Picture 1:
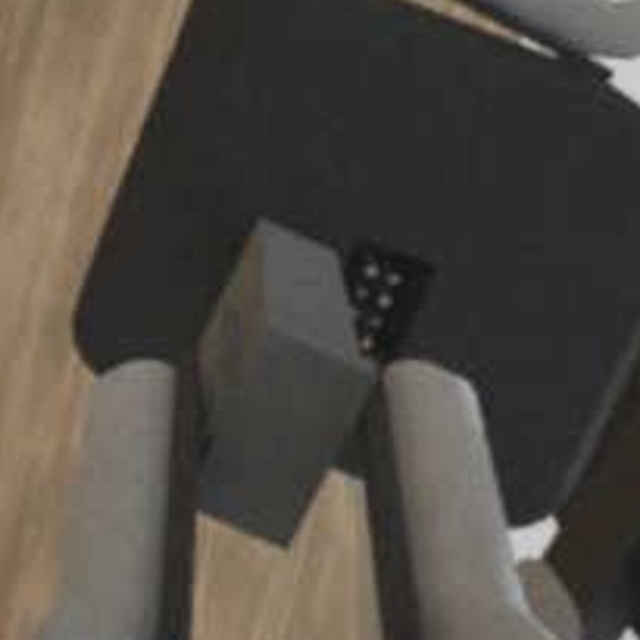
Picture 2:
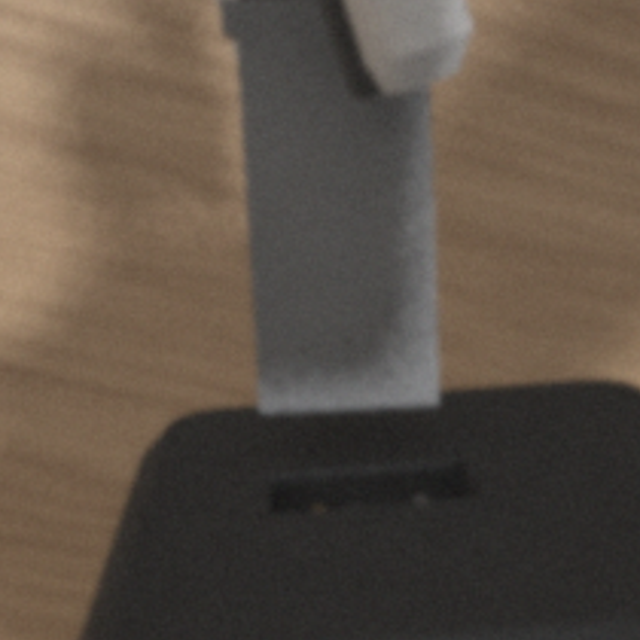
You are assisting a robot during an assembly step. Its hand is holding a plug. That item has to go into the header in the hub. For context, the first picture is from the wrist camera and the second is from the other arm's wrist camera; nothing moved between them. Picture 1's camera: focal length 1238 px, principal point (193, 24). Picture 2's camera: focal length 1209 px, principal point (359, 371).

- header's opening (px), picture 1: (370, 314)
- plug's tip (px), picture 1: (268, 294)
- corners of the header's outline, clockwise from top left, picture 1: (357, 236), (438, 267), (384, 391), (304, 361)
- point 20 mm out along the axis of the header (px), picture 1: (401, 434)
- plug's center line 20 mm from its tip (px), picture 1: (276, 407)
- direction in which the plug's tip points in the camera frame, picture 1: [0.03, -0.14, 0.99]
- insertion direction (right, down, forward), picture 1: [0.04, -0.16, 0.99]
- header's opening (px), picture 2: (370, 485)
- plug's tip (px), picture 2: (349, 398)
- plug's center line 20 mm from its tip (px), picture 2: (334, 75)
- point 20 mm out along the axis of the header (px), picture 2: (347, 129)
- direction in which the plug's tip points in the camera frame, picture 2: [0.04, 0.97, 0.23]
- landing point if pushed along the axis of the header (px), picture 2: (352, 442)
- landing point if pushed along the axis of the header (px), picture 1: (267, 280)
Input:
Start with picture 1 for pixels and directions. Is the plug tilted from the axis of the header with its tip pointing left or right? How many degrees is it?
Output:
left, 1°
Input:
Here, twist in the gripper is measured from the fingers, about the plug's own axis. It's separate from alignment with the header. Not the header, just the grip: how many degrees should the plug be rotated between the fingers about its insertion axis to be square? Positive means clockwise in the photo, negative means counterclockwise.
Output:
-25°
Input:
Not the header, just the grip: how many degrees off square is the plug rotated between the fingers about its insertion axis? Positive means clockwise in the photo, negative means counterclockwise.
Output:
25°
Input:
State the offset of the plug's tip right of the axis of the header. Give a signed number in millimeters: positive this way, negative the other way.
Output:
-7.9
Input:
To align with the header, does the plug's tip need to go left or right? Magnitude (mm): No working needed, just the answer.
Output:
right, 7.9 mm
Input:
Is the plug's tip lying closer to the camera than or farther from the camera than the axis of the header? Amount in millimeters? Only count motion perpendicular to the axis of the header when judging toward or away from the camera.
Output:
closer, 4.1 mm
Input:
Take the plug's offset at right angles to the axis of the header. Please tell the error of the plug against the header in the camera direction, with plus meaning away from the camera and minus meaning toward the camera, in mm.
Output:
-4.1 mm
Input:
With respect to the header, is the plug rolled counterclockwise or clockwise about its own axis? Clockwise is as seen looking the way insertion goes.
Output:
clockwise
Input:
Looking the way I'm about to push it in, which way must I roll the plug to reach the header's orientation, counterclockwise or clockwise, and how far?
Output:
Counterclockwise, 4°.
